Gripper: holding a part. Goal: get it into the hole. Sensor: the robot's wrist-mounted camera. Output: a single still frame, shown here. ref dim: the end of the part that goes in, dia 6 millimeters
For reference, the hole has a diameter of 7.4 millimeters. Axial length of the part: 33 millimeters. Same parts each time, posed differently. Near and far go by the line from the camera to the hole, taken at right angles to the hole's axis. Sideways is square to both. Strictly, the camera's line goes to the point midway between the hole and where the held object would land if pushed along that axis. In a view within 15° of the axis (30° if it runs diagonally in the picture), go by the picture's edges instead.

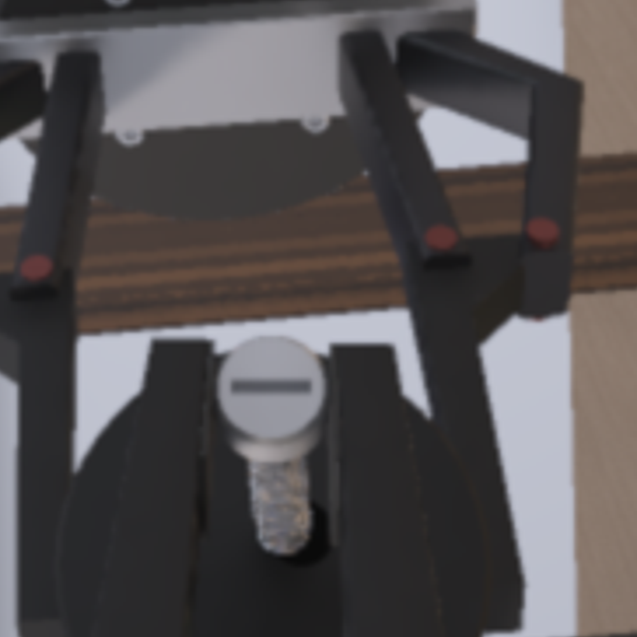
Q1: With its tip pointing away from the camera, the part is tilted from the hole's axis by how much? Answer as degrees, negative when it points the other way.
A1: -0.7
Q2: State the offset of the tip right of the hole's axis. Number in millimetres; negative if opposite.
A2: -2.0

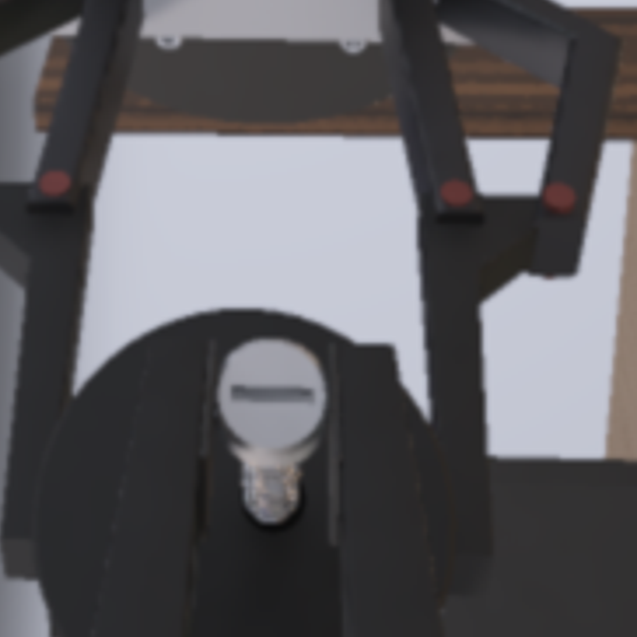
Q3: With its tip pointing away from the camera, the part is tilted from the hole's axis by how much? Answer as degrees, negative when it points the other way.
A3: +0.1
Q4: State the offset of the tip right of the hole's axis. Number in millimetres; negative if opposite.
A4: -0.3

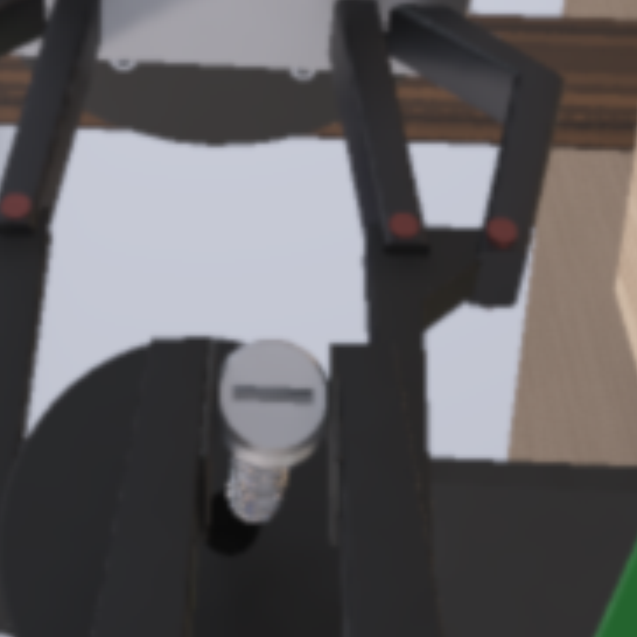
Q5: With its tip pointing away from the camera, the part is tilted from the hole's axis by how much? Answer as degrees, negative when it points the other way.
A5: 0.0
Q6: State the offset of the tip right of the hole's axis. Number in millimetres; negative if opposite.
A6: +2.4

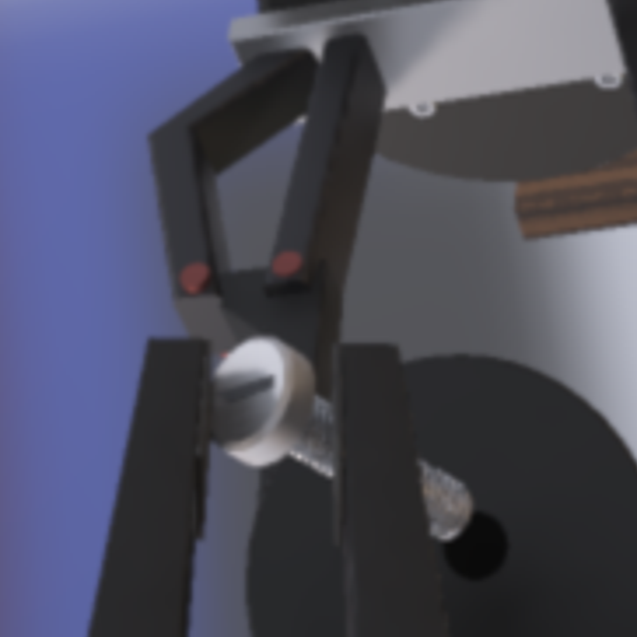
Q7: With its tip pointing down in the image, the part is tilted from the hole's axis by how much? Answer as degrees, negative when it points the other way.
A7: +5.0
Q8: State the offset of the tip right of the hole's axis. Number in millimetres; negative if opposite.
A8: 0.0

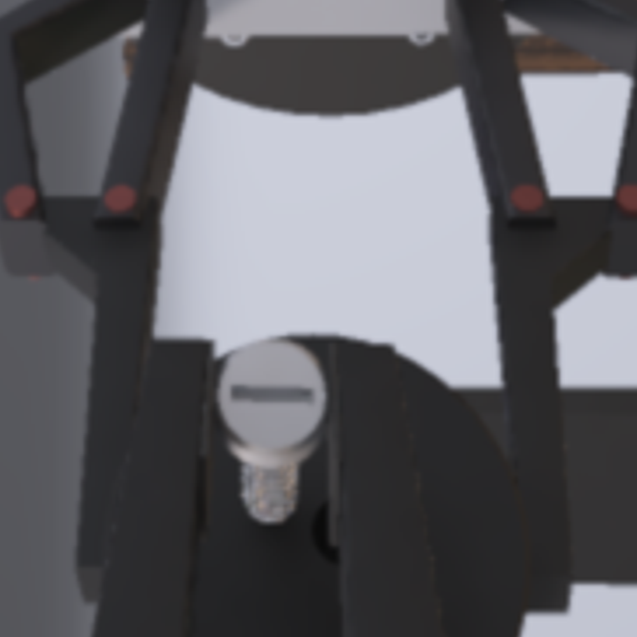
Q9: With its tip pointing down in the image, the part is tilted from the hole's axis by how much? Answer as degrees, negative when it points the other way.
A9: +2.0
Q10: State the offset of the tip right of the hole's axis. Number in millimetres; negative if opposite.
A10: -8.0

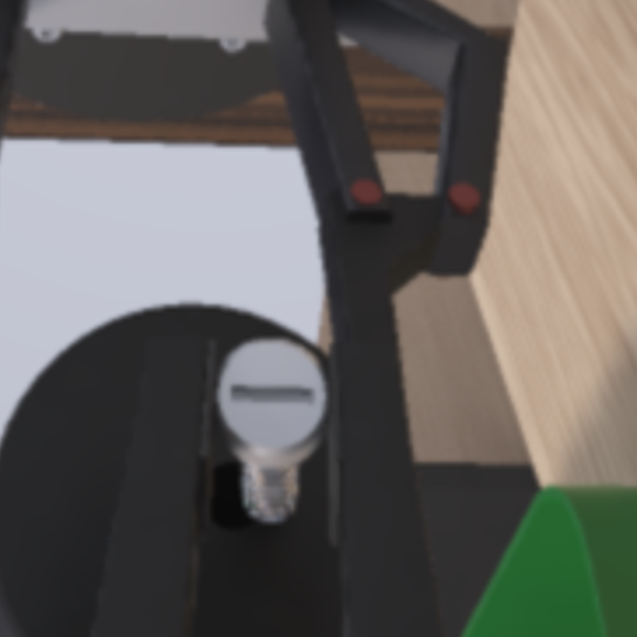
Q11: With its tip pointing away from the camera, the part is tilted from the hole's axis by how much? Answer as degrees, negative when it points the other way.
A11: +4.9
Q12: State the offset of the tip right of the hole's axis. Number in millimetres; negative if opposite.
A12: +3.7

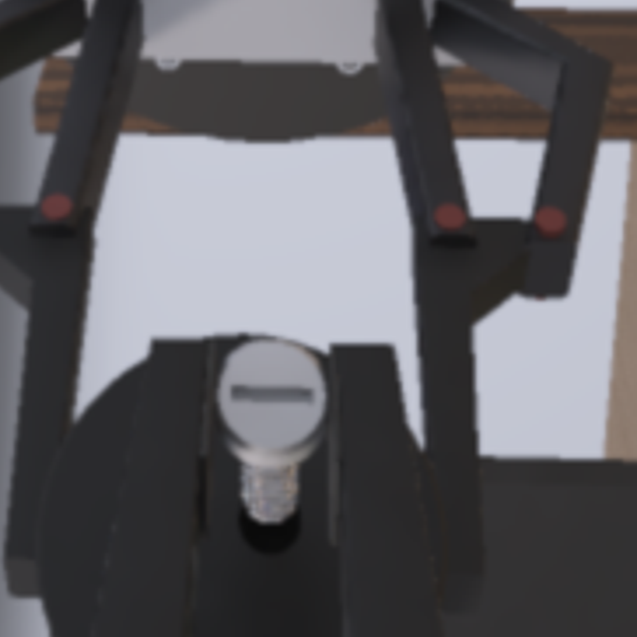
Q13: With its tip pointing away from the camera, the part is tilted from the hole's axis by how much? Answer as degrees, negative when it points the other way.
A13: 0.0
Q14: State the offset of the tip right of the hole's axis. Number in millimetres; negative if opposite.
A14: 0.0

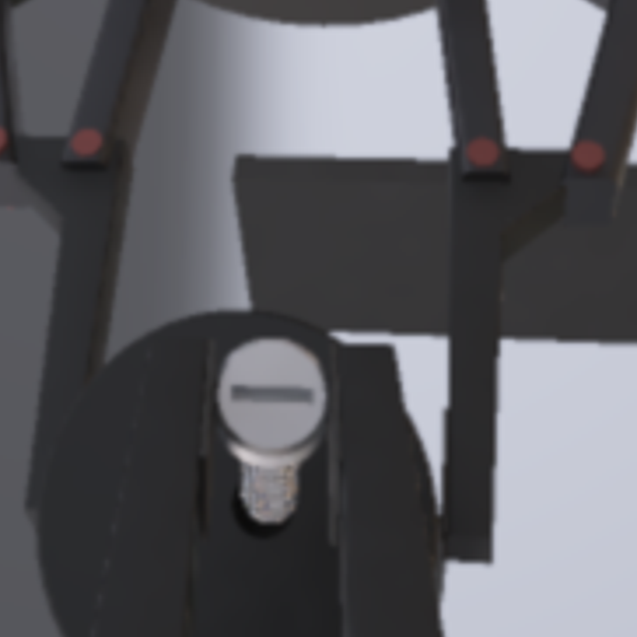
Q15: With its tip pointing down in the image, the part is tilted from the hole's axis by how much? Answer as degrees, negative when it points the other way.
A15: +9.8
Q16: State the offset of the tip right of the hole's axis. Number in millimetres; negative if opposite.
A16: +2.1
